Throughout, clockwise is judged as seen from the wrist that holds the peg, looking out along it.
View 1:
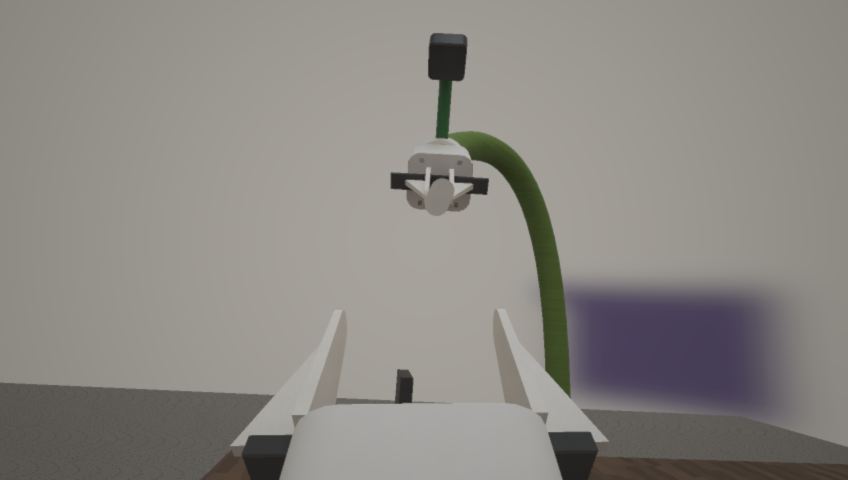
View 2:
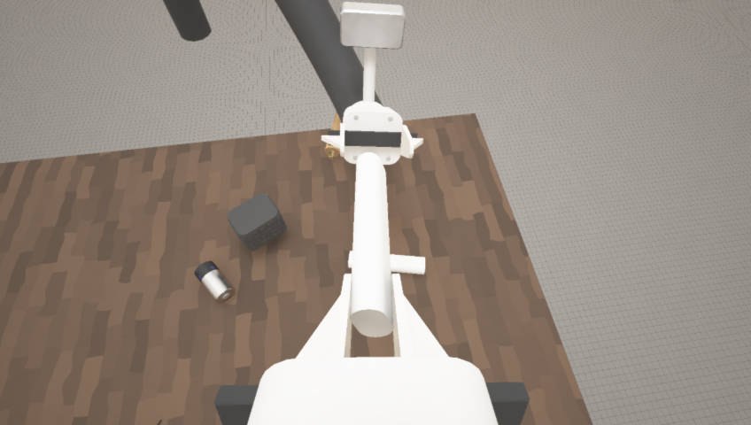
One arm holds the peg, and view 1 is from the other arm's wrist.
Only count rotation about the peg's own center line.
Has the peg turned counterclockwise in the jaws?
Yes
